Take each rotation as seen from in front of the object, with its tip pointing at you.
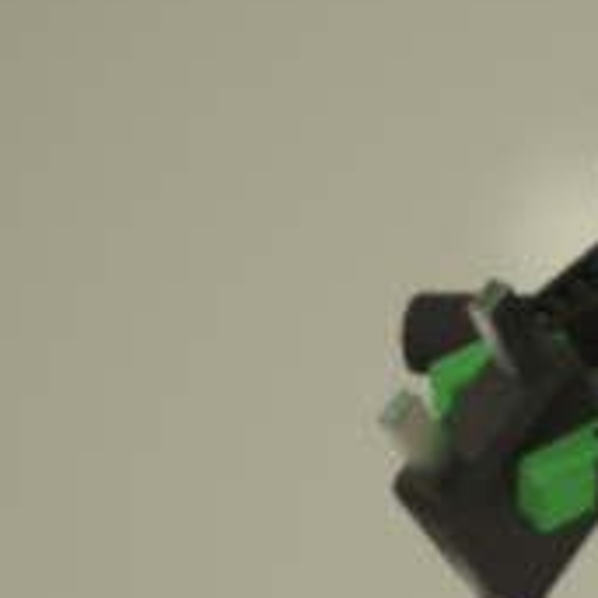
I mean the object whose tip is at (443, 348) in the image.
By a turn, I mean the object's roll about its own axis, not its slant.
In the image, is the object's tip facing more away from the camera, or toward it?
toward
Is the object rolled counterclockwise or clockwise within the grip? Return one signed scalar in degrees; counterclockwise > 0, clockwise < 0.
16
